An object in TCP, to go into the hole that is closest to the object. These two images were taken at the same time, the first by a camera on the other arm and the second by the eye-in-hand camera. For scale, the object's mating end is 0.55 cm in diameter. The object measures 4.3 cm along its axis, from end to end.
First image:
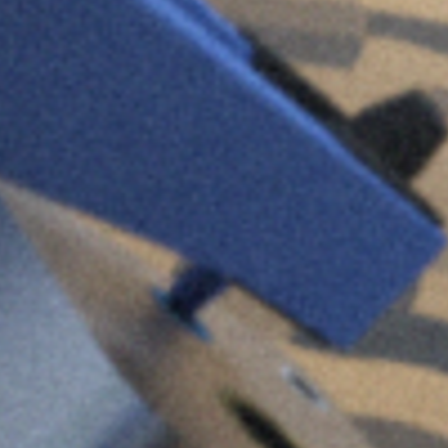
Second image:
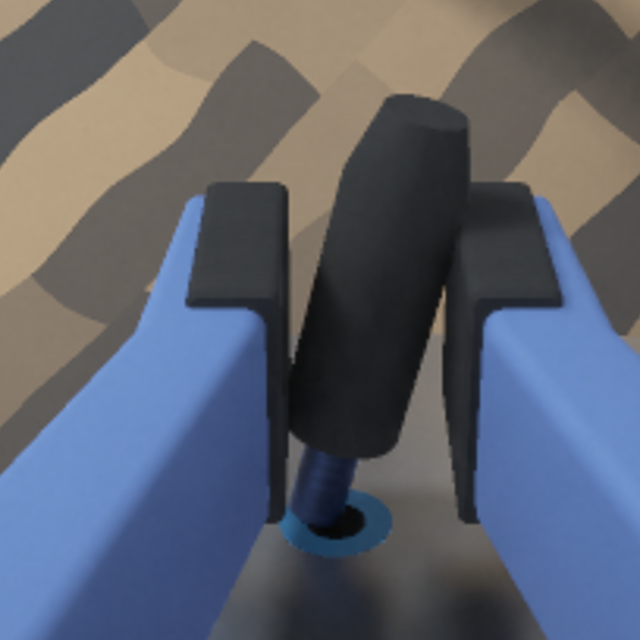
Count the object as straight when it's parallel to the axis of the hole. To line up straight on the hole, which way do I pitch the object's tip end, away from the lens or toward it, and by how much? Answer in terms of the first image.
Toward the lens, 9.4°

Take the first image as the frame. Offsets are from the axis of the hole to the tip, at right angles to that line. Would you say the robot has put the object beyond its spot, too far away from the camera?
Yes

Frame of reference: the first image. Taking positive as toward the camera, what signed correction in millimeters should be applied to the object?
+1.7 mm

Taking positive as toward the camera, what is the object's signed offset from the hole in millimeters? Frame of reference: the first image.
-1.7 mm

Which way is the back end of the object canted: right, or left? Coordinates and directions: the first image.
It's canted right.

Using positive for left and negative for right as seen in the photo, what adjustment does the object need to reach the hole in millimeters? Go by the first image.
-1.4 mm
